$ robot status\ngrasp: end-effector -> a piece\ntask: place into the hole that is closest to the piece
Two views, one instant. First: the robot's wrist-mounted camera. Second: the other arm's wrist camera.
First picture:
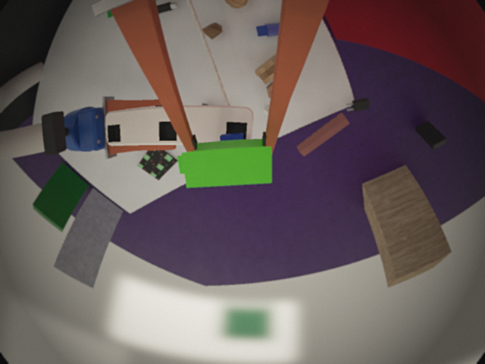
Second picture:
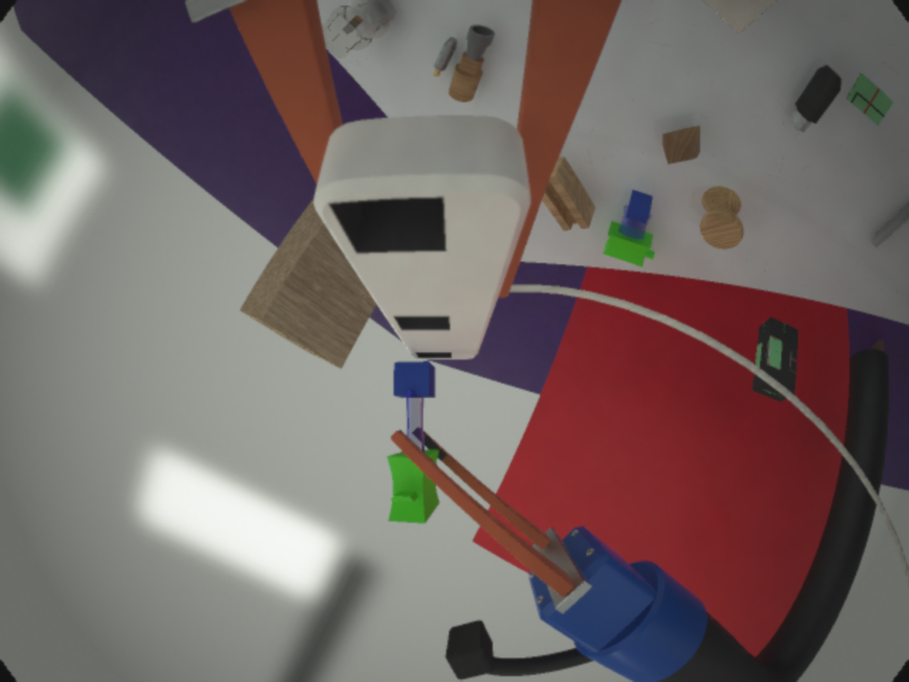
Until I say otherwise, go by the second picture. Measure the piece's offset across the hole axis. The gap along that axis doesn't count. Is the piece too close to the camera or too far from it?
Too close
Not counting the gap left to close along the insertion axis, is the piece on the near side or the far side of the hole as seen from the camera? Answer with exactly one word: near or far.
near
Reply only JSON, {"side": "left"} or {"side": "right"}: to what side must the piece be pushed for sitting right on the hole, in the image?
{"side": "right"}
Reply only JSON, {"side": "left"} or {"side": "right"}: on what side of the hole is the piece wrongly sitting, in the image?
{"side": "left"}
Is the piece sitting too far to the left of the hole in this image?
Yes
